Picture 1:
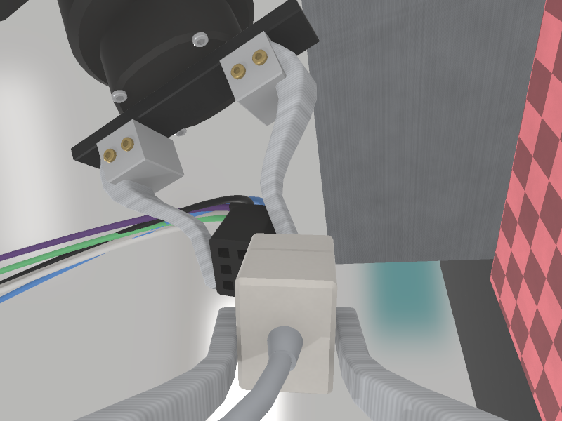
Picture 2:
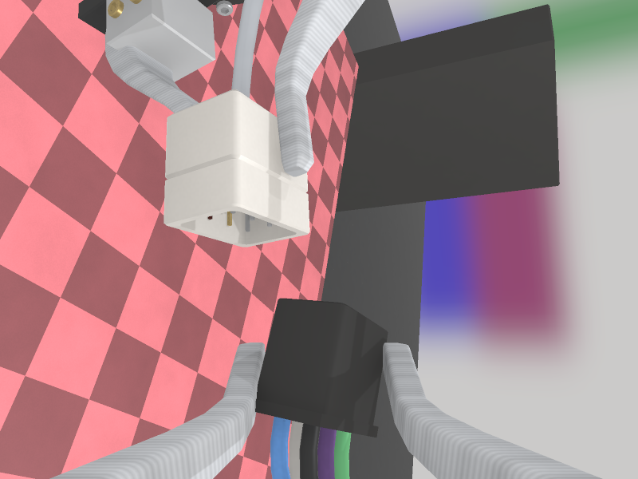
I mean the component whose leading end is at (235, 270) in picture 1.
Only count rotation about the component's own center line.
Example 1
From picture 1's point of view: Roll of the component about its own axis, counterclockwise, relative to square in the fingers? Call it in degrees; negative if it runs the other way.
-30
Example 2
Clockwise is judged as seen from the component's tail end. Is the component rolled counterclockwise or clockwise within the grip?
Counterclockwise
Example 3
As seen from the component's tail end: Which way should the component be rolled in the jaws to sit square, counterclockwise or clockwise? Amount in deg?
30° clockwise
